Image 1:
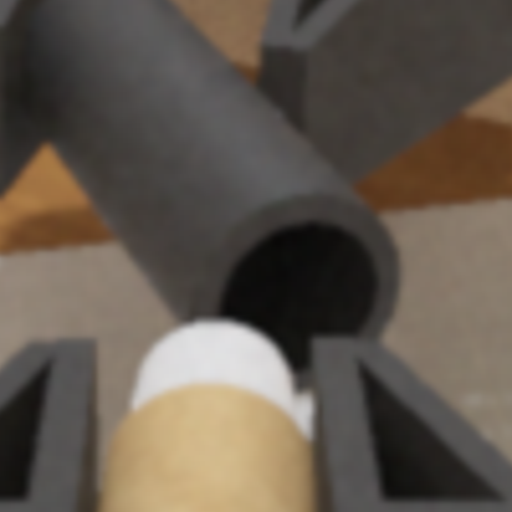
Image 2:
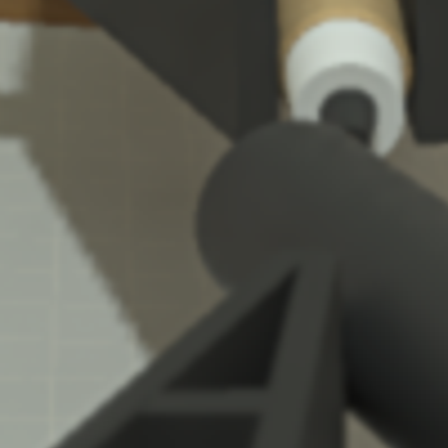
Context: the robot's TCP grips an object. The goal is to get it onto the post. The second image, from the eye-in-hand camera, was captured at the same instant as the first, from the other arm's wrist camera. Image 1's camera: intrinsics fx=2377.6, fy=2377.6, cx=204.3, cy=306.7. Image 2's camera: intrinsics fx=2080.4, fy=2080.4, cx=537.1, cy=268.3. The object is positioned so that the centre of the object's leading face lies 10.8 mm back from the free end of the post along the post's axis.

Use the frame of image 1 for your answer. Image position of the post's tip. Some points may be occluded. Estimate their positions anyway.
(216, 347)
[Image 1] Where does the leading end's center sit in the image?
(299, 299)
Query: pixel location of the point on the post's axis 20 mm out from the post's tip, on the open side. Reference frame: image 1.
(222, 226)
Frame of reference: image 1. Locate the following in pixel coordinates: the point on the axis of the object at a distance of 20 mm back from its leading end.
(200, 179)
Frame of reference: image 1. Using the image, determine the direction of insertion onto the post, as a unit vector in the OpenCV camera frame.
[-0.03, 0.41, -0.91]
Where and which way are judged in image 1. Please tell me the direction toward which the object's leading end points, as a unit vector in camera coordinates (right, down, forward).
[0.33, 0.45, -0.83]
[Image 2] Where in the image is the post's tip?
(352, 144)
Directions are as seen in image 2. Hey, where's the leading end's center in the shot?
(288, 214)
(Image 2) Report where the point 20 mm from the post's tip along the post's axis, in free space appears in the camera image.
(364, 246)
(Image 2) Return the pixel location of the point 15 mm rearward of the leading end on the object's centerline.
(368, 279)
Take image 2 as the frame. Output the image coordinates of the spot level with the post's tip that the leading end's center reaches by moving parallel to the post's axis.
(286, 161)
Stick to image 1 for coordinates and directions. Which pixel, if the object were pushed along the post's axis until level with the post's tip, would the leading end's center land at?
(300, 368)
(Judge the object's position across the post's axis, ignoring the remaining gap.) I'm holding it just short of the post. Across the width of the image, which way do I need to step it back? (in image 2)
To the right.
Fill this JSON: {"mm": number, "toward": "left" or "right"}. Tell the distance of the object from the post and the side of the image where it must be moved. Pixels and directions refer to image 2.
{"mm": 5.4, "toward": "right"}
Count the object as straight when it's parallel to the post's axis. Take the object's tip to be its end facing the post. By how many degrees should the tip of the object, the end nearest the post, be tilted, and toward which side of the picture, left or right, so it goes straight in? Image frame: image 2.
21.2° to the right
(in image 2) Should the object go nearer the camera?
Yes
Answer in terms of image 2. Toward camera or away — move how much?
1.1 mm toward the camera.
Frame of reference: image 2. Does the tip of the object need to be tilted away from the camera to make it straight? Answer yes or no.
no
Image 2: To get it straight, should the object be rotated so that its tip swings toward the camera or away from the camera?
Toward the camera
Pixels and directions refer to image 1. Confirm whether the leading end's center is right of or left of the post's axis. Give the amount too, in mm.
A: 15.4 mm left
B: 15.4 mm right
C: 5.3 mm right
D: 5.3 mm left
C
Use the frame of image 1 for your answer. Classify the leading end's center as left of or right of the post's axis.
Right
